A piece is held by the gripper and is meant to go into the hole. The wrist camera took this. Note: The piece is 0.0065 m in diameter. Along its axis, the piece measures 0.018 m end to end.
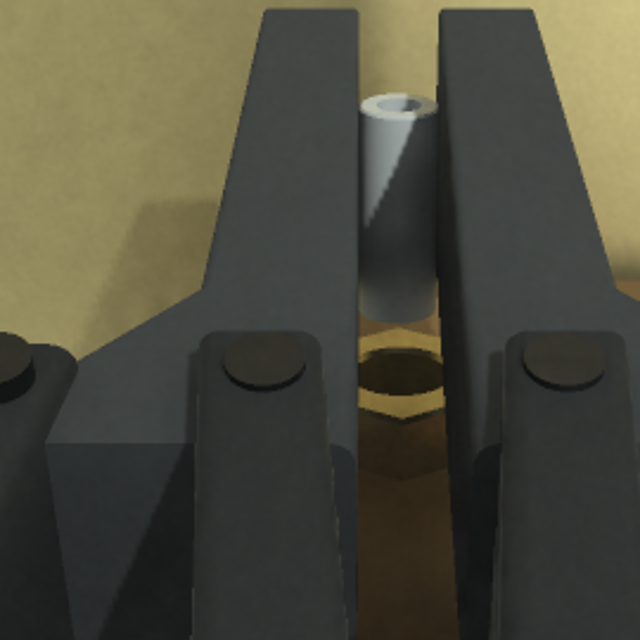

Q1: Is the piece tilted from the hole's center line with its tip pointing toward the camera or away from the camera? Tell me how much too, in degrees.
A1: away, 0.1°
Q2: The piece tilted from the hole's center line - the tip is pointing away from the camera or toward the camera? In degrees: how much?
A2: away, 0.1°
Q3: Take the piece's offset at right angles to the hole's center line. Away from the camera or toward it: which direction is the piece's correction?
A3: Away from the camera.
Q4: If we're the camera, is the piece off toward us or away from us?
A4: toward us
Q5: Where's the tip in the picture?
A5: [397, 306]
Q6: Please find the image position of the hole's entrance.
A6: [400, 370]
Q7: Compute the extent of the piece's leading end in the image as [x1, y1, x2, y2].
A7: [358, 291, 435, 323]
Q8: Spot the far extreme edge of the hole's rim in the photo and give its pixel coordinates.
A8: [400, 348]
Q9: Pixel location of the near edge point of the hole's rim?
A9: [400, 393]
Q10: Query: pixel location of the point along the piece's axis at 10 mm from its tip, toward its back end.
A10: [398, 195]
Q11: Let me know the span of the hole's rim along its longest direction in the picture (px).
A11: 97 px
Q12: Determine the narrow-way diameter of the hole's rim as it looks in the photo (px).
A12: 45 px
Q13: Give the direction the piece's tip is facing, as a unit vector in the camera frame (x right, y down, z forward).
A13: [0.00, 0.94, 0.35]
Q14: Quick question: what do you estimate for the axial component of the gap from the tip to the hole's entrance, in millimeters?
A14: 6 mm
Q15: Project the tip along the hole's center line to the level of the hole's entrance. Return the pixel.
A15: [397, 375]
